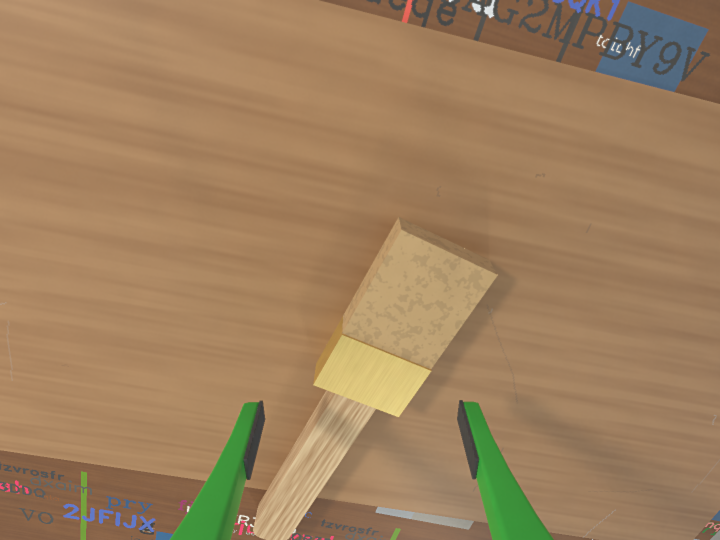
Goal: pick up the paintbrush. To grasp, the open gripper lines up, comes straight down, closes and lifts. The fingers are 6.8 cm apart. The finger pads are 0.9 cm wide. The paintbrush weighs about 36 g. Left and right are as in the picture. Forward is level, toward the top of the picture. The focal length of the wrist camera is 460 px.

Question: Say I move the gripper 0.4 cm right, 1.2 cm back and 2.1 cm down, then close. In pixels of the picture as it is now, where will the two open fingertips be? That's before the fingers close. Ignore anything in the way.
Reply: (285, 393) and (453, 392)

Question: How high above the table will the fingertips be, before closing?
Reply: 0.8 cm

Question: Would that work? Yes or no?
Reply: Yes

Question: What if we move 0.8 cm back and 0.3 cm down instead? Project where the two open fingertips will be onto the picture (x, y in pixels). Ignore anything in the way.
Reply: (267, 421) and (454, 420)

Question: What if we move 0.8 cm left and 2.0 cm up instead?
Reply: (225, 457) and (443, 456)

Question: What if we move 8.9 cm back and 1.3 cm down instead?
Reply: (287, 533) and (434, 533)

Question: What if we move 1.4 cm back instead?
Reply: (267, 438) and (454, 438)
